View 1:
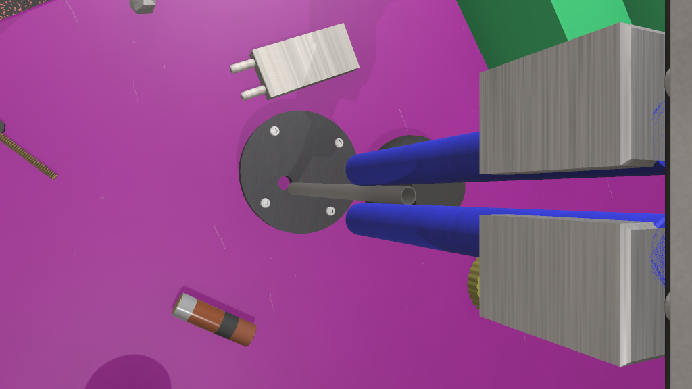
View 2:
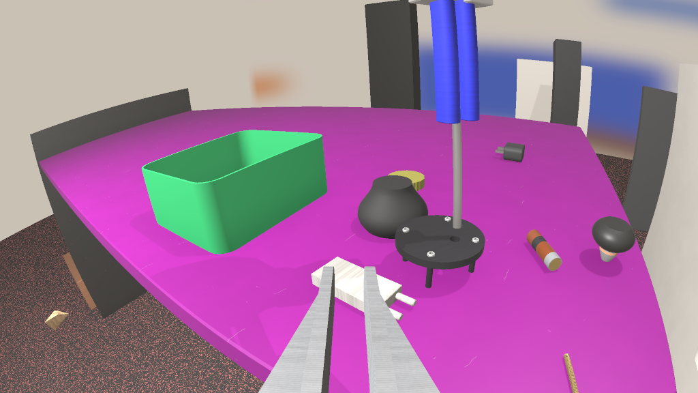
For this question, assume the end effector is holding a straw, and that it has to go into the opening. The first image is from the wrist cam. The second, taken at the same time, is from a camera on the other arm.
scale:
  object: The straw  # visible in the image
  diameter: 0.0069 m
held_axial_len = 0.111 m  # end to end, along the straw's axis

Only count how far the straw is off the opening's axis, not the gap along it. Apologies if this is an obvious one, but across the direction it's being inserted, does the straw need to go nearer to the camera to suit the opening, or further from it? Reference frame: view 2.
nearer
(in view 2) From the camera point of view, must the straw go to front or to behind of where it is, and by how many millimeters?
To front, 4 mm
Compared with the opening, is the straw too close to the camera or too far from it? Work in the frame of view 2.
Too far
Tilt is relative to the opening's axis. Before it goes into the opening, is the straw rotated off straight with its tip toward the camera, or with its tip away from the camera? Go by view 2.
It's rotated with its tip toward the camera.
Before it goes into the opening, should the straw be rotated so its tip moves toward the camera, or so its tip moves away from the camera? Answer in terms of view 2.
It should be rotated so its tip moves away from the camera.
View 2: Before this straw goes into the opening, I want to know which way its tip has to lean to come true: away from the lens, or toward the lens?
Away from the lens
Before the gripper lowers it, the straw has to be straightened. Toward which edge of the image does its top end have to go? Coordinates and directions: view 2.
Right
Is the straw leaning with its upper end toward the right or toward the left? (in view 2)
Its upper end is leaning toward the left.
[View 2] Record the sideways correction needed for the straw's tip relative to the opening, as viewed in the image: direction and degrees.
Left, 3.6°
